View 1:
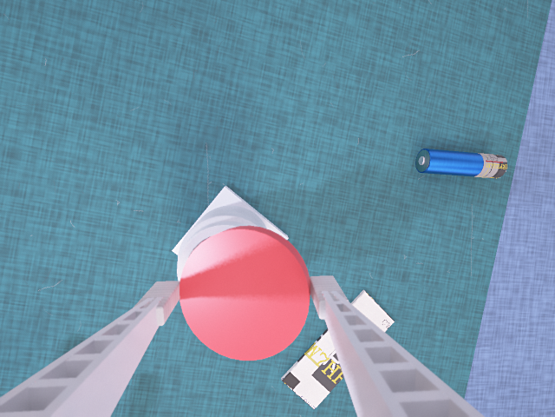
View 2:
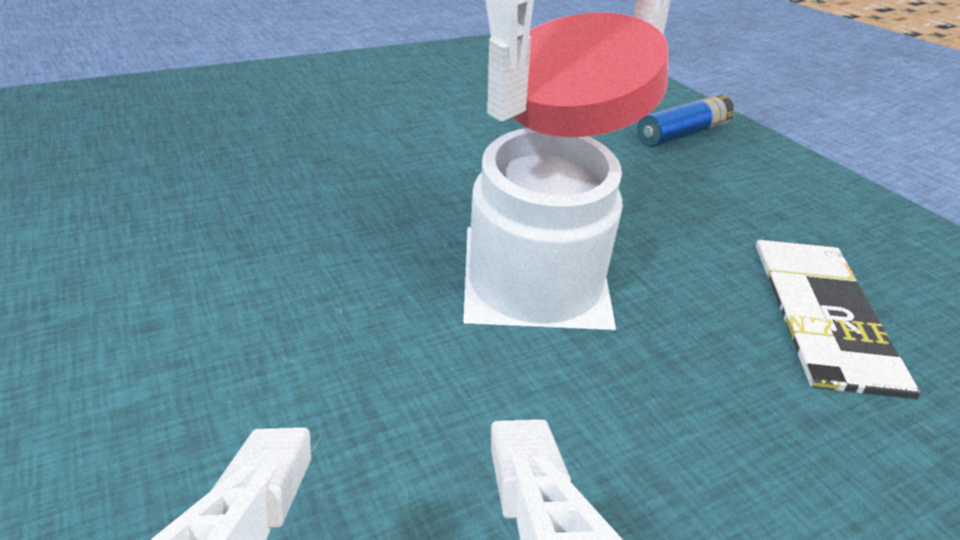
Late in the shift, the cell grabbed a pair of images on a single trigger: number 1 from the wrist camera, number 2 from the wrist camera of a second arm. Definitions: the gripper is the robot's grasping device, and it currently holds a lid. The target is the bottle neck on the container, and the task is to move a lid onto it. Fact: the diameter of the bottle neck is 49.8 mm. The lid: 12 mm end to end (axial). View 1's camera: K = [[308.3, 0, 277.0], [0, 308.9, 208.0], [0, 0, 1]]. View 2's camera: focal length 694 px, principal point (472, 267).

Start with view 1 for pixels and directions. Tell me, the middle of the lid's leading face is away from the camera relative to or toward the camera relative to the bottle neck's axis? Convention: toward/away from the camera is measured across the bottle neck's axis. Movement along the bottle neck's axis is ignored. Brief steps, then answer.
View 1: leading end at (249, 286), bottle neck at (224, 271)
View 2: leading end at (584, 87), bottle neck at (552, 161)
Let g be the gap along the axis, d the offset away from view 1's camera, and s the offset to the right in view 1
s ≈ 12.6 mm
In view 1 it looks 4.2 mm out along the axis: 0.35 g + 0.93 d - 0.1 s = 4.2
In view 2 it looks 26.4 mm out along the axis: 0.84 g - 0.41 d + 0.35 s = 26.4
Solving: g = 24.5 mm, d = -3.4 mm
Answer: Toward
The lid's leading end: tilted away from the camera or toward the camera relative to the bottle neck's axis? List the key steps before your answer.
Leading end at (249, 286)
10 mm back along its center line: (243, 293)
If it were straight, that would be at (249, 295)
The difference has a component of 1.0 px toward the camera
At about 2.27 px/mm, that's 1.0 / 2.27 = 0.4 mm
Its rear end leans asin(0.4 / 10) = 2° that way, so its leading end points away from the camera
Answer: Away
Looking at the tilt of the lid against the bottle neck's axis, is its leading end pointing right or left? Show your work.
Leading end at (249, 286)
10 mm back along its center line: (243, 293)
If it were straight, that would be at (249, 295)
The difference has a component of 5.9 px left
At about 2.39 px/mm, that's 5.9 / 2.39 = 2.5 mm
Its rear end leans asin(2.5 / 10) = 14° that way, so its leading end points right
Answer: Right
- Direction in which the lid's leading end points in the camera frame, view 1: [0.15, -0.07, 0.99]
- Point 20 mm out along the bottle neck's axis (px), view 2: (559, 111)
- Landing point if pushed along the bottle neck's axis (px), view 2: (574, 148)
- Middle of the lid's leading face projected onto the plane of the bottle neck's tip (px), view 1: (249, 268)
